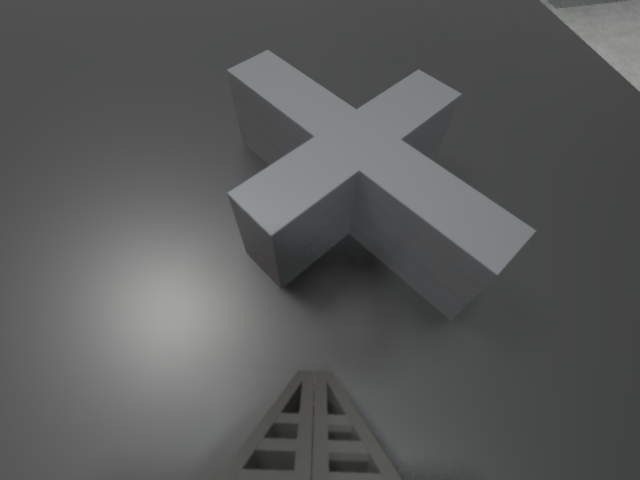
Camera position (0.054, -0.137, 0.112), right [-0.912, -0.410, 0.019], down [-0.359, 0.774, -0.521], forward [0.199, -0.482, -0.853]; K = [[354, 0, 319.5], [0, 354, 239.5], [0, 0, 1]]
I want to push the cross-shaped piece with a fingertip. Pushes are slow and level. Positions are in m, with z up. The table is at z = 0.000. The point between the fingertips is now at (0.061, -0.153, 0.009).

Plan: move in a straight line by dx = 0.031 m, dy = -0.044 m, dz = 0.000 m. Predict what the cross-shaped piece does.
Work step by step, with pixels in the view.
The push goes from (314, 382) to (287, 221).
In the view, it goes mostly up.
The center of mass is at (352, 175). Projected to the push's height, it's at (350, 189).
The push's line passes left of the center of mass.
Pushing up, left of the center of mass, turns it clockwise.
Answer: It slides, and turns clockwise by about 20° (seen from above).

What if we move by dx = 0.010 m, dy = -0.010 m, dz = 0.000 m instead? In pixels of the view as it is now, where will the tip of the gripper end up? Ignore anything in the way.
(296, 334)
